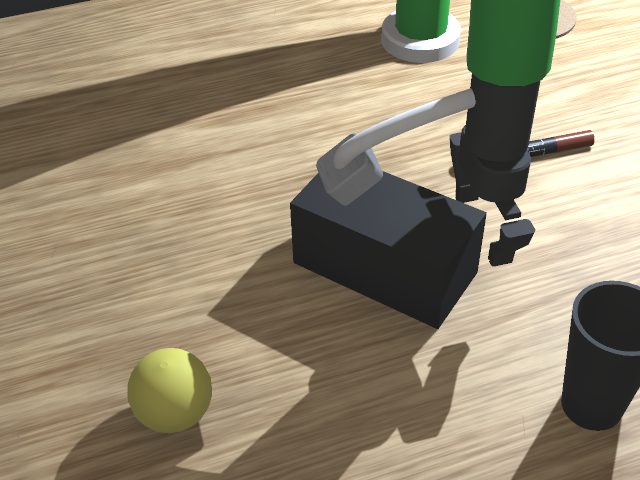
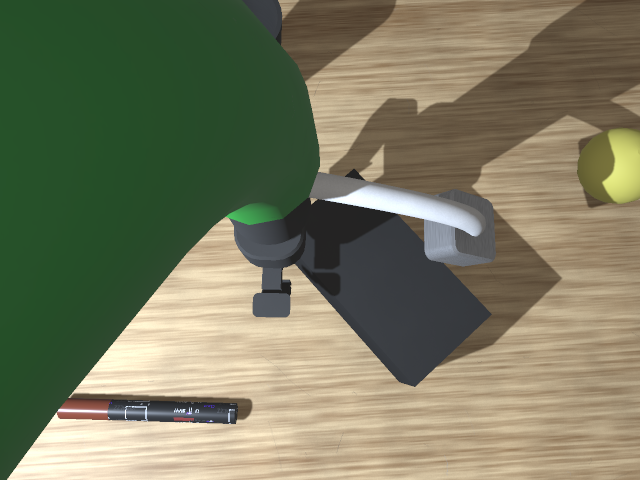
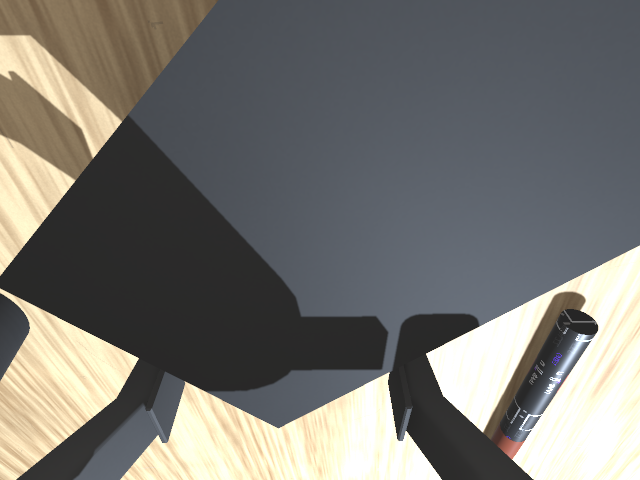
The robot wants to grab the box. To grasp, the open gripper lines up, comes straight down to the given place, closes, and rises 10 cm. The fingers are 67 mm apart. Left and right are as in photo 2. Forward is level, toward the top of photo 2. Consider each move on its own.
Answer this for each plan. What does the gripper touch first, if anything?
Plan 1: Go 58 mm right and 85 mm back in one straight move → The box
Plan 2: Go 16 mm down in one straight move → Nothing
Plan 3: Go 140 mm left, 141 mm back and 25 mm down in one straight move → Nothing
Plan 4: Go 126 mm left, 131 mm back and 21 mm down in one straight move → Nothing
